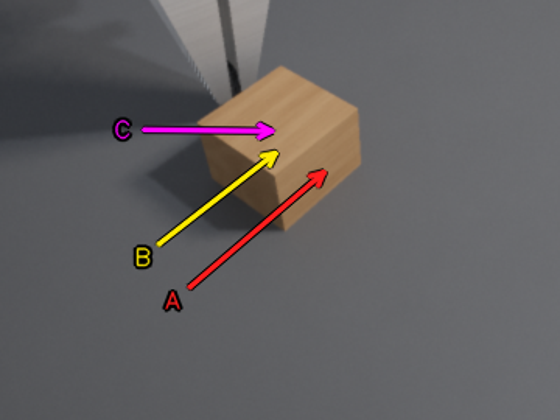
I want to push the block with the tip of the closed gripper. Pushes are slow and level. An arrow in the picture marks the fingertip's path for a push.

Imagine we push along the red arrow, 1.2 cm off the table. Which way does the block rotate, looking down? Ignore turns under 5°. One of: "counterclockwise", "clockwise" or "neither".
counterclockwise
